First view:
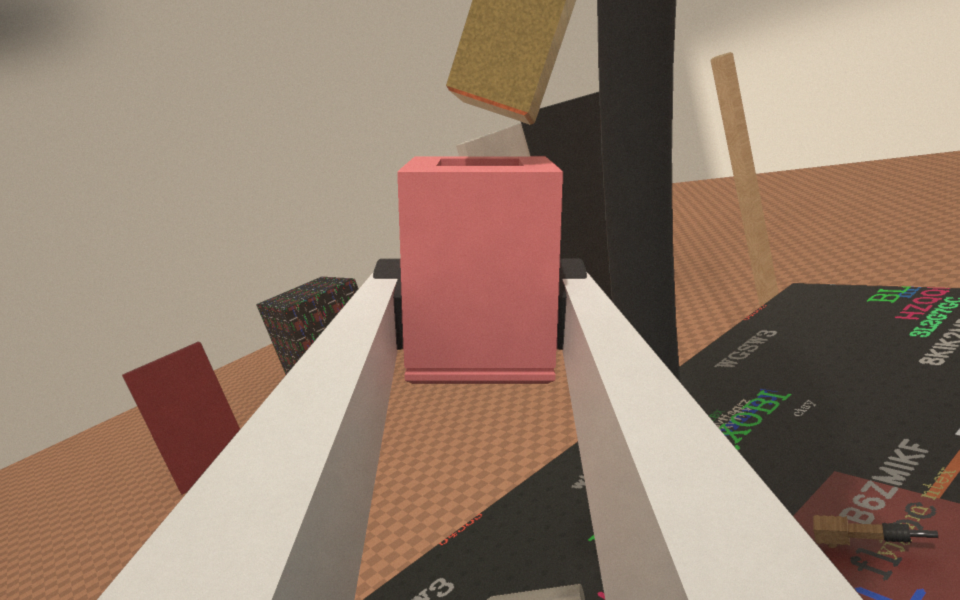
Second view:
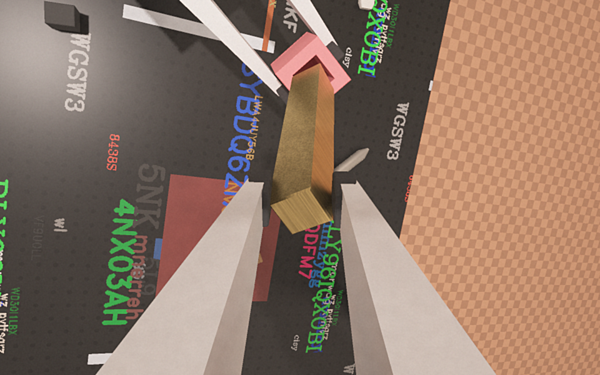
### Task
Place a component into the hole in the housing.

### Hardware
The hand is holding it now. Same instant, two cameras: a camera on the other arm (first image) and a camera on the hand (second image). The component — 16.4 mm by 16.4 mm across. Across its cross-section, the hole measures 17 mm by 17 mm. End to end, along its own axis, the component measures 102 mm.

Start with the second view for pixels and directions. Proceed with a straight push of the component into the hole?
Not yet. Swing the component's rear end 11° right and 16° up in the image, pivoting on its leading end. Roll it 10° counterclockwise, as seen from its rear end. Shift the component 2 mm right and 1 mm up in the image. Then push it straight in.
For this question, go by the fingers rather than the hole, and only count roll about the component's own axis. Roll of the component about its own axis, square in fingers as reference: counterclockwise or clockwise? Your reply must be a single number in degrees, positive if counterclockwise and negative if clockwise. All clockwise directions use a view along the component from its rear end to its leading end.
+30
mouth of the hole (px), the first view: (480, 162)
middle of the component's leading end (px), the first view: (491, 108)
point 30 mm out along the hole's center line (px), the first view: (480, 2)
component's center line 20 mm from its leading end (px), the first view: (524, 6)
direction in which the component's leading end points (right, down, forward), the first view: [-0.32, 0.93, 0.19]
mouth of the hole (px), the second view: (313, 76)
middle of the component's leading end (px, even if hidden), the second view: (313, 82)
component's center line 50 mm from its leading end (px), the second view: (308, 132)
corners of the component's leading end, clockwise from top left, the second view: (293, 76), (319, 64), (332, 88), (307, 100)
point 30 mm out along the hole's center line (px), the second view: (323, 86)
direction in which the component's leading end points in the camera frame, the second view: [0.07, -0.63, 0.77]
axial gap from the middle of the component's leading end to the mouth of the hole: 11 mm
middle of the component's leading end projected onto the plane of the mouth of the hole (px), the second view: (310, 79)
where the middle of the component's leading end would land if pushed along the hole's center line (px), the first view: (491, 162)
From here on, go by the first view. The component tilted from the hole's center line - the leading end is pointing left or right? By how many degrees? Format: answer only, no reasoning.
left, 18°
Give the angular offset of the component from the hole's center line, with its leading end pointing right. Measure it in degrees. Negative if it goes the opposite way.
-18
